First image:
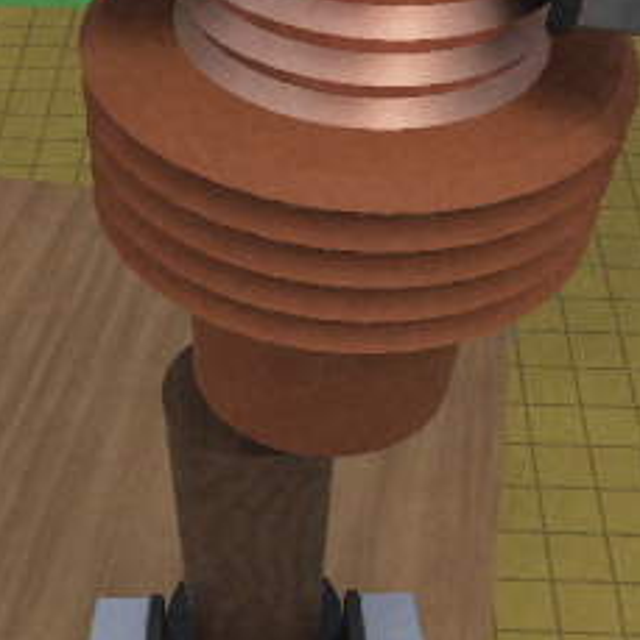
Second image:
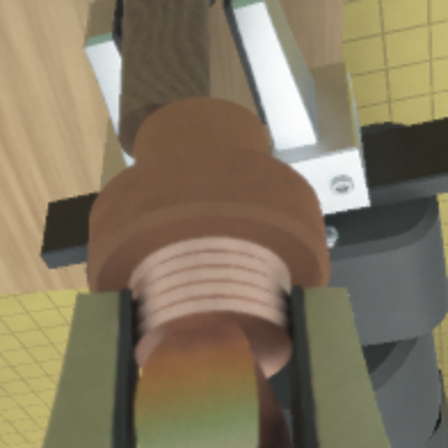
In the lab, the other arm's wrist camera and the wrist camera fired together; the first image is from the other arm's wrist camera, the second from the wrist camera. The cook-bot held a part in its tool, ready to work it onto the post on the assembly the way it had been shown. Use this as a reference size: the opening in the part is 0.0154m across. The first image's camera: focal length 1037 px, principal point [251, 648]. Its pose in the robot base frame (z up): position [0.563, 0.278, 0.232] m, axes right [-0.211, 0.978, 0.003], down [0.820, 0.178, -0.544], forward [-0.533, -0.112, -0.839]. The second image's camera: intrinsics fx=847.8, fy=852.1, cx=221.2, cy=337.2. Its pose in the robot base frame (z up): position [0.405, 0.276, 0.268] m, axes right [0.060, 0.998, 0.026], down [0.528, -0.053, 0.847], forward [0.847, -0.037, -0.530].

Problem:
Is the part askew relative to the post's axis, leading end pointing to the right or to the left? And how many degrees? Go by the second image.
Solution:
Left, 2°
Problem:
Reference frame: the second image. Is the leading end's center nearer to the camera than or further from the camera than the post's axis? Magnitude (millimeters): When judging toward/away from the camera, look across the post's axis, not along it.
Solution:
Nearer, 1.3 mm
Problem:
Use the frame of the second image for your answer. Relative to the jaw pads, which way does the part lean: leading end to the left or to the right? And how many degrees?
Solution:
Left, 2°
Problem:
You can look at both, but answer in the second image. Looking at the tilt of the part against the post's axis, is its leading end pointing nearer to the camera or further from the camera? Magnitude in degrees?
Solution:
Further, 3°
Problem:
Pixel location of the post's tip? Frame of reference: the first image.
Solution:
[250, 389]
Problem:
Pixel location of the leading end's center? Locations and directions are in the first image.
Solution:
[321, 364]
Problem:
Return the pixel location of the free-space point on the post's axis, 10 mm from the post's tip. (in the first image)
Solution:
[248, 293]
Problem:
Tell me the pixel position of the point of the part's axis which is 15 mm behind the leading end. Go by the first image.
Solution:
[341, 195]
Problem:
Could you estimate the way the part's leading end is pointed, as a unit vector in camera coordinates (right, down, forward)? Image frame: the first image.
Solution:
[-0.03, 0.53, 0.84]
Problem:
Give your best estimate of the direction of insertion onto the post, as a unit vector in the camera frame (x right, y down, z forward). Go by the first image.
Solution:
[0.01, 0.50, 0.87]
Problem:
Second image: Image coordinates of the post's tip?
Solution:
[165, 137]
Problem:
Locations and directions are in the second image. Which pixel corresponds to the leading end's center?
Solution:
[201, 147]
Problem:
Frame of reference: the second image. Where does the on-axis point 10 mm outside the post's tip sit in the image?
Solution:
[164, 188]
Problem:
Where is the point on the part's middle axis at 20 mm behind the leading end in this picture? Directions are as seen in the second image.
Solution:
[207, 251]
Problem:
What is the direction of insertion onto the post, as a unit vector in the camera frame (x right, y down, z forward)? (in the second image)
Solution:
[-0.03, -0.88, 0.48]
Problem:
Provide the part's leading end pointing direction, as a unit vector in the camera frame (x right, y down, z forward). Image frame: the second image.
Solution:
[-0.06, -0.85, 0.53]
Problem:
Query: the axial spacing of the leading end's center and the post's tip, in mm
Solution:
3.2 mm
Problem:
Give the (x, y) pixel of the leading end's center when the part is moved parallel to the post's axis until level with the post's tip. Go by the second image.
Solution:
[201, 131]
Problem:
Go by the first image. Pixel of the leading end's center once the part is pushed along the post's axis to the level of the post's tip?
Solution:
[319, 392]
